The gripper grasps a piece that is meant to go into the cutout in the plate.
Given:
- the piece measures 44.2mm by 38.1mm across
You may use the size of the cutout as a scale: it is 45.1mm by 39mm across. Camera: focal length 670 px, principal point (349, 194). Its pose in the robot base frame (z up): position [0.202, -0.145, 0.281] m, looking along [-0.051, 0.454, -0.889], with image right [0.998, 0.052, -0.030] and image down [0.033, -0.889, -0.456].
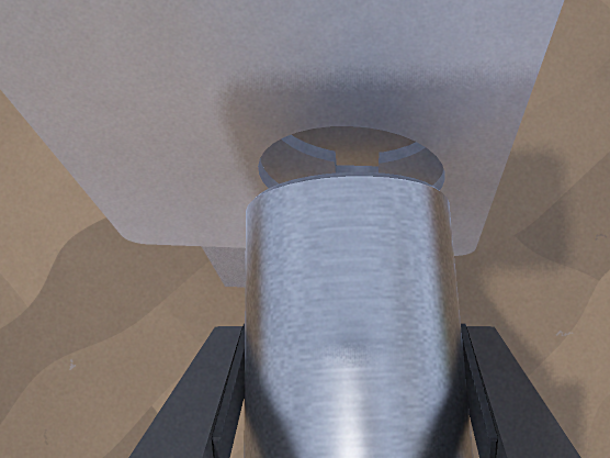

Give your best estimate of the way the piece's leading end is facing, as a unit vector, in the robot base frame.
[-0.09, 0.99, 0.14]

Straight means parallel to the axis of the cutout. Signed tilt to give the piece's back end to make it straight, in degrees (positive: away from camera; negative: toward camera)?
-8°

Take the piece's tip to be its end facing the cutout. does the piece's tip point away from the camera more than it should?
no
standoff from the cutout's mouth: 11.2 mm

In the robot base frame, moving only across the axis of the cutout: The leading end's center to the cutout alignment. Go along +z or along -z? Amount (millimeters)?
9.2 mm -z
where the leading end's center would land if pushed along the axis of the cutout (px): (350, 154)

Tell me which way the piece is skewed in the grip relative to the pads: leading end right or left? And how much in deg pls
2 deg left
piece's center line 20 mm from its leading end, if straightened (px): (341, 307)
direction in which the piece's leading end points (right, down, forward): [-0.04, -0.94, 0.33]

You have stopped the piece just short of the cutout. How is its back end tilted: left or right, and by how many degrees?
Right, 6°

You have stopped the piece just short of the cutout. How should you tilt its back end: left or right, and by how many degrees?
Left, 6°

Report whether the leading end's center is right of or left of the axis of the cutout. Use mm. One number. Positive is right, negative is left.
-0.4

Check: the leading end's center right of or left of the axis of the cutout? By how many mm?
0.4 mm left

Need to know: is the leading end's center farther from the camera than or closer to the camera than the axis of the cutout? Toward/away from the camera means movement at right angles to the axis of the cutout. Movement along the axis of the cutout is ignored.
closer

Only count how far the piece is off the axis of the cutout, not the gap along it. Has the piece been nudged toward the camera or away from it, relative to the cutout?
Toward it

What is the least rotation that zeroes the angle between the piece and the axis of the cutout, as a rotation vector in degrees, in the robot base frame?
[-8, 0, -5]
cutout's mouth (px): (351, 177)
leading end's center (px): (347, 205)

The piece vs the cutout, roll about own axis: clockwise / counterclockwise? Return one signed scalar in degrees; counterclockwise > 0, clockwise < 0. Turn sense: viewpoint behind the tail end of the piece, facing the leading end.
-1
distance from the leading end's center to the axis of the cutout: 9.2 mm
